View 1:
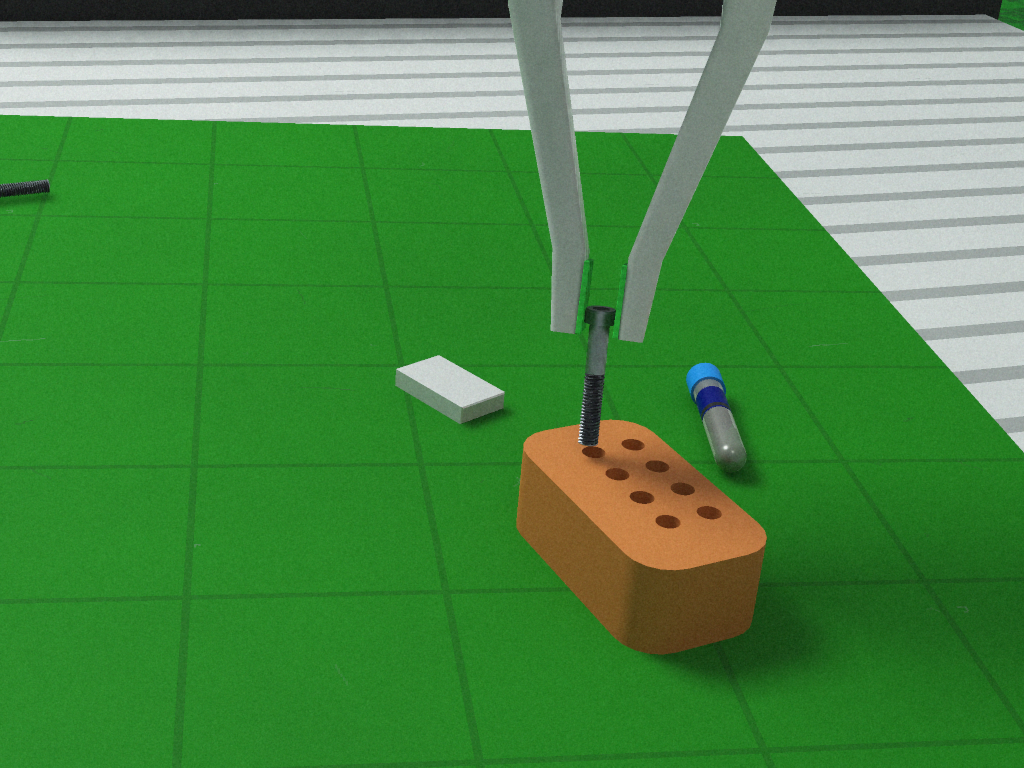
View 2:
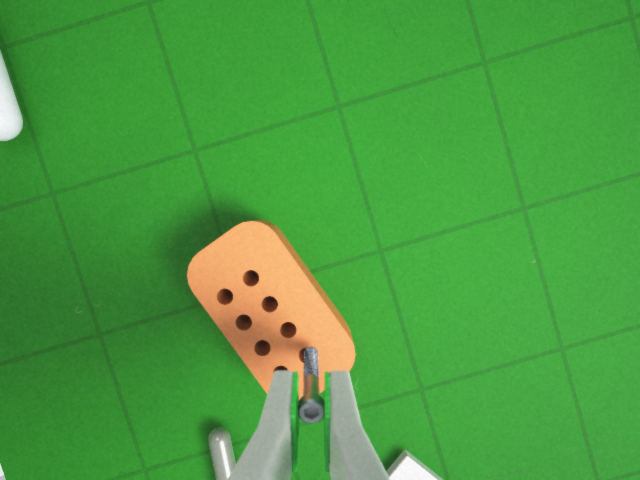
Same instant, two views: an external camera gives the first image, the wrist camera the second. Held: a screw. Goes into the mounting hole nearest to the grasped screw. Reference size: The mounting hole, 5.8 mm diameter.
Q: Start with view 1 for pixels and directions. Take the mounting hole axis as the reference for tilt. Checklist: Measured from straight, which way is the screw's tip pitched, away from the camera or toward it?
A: The tip is pitched 12° toward the camera.
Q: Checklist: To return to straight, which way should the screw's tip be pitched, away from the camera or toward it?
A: The tip should be pitched 12° away from the camera.
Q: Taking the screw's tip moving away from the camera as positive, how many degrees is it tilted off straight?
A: -12°
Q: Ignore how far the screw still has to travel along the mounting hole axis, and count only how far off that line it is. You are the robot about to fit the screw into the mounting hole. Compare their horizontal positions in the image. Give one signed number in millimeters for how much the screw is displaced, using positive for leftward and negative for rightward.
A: +1.6 mm
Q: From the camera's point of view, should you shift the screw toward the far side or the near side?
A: The far side
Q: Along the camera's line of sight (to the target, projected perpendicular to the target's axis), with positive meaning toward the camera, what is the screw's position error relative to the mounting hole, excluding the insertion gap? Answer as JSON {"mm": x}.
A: {"mm": 2.1}
